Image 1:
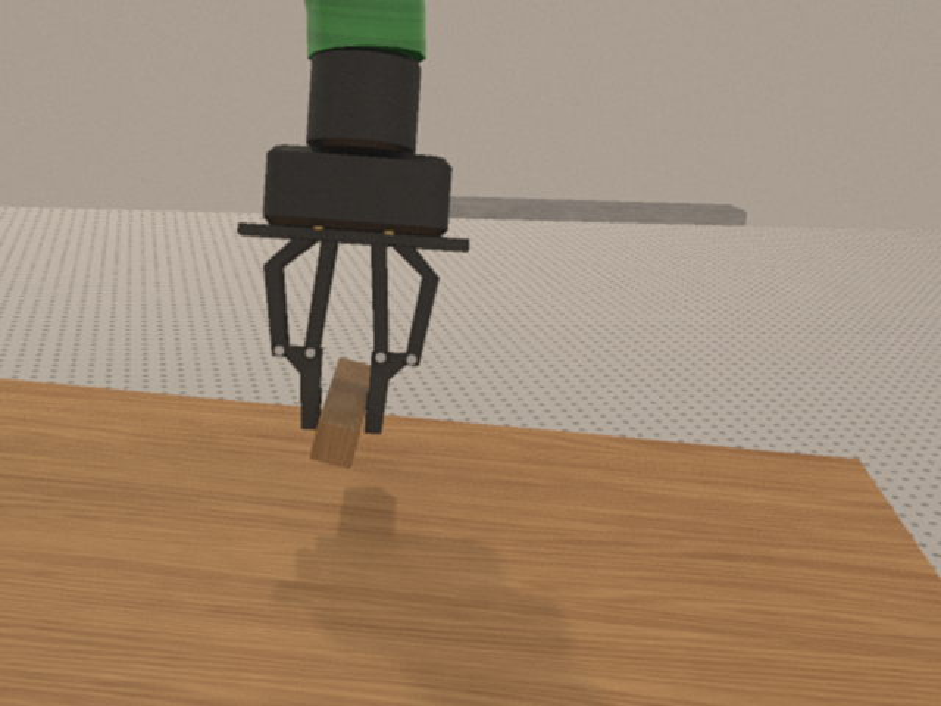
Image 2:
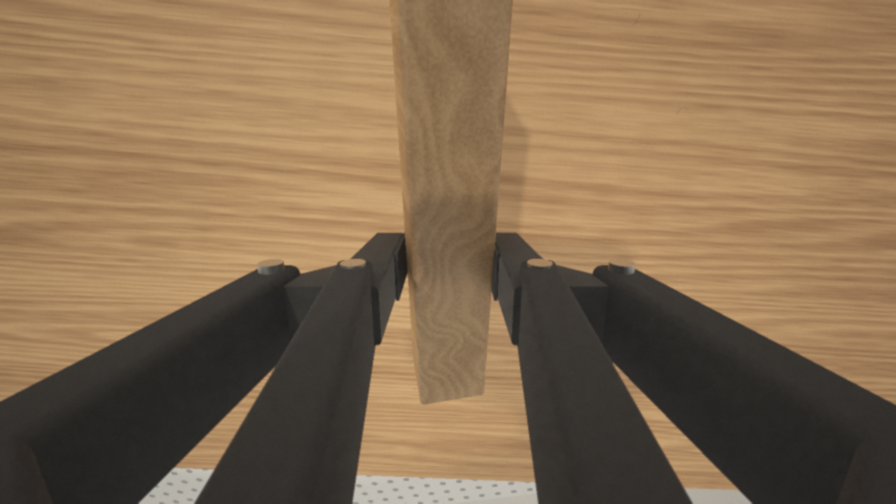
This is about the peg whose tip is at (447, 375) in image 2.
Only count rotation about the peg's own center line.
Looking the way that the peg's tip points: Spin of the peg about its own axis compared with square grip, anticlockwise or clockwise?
Anticlockwise
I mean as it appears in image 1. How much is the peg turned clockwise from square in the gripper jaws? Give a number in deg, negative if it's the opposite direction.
11
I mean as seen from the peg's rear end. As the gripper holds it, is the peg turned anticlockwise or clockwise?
Anticlockwise
